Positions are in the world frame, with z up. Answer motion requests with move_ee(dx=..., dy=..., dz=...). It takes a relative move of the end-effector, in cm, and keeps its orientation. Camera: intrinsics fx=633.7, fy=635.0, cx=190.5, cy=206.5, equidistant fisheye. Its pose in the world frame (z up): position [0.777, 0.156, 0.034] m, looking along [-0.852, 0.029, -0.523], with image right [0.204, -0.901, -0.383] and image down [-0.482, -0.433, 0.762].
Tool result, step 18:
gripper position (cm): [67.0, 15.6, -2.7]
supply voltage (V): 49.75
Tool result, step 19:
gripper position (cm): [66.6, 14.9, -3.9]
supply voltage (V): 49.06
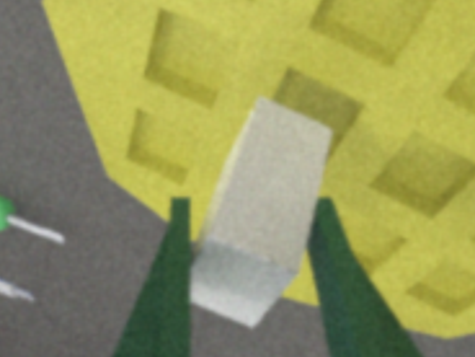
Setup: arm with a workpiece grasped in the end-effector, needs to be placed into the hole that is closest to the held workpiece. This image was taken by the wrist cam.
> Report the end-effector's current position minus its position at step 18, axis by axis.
[-0.4, -0.7, -1.2]
